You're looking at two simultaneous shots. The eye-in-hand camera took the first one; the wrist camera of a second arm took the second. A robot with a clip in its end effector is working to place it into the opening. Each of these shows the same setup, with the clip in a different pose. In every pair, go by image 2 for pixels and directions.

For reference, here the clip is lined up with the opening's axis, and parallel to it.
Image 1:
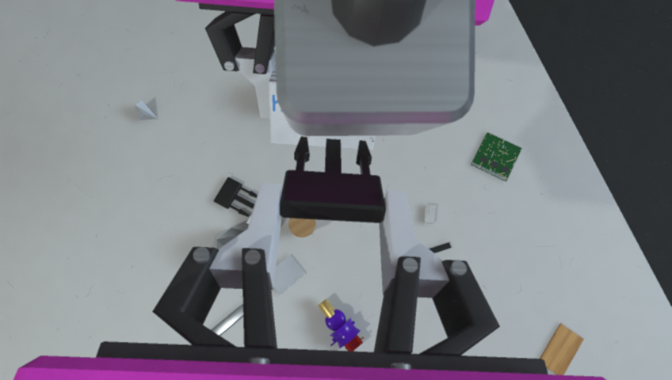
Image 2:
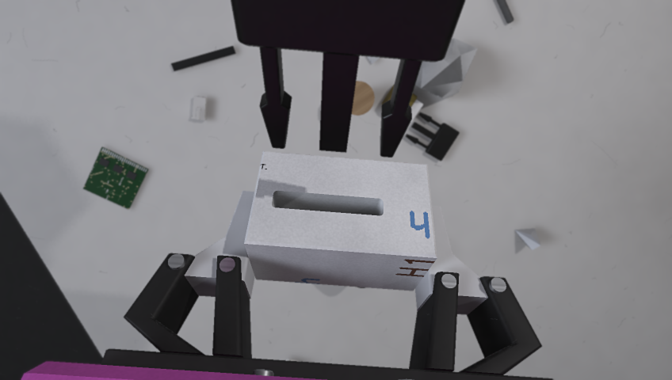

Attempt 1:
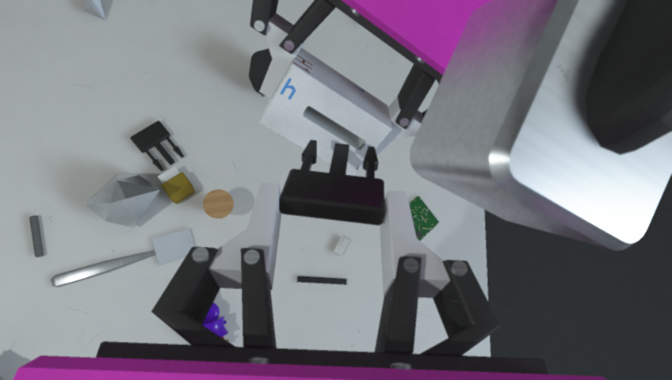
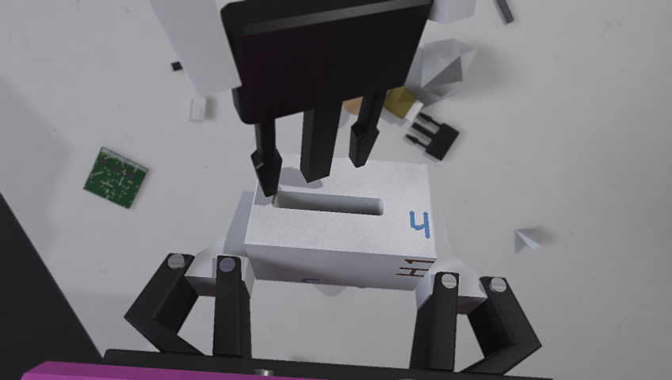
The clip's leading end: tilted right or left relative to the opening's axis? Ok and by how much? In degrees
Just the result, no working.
Left, 3.3 degrees
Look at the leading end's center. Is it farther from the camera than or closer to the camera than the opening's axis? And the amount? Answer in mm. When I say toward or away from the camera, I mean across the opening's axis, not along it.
Closer, 0.2 mm
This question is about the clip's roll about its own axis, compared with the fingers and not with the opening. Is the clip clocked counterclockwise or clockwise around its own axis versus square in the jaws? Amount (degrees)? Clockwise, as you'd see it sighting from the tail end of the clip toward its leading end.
Clockwise, 0.1 degrees
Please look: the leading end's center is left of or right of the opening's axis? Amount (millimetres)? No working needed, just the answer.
Left, 4.5 mm
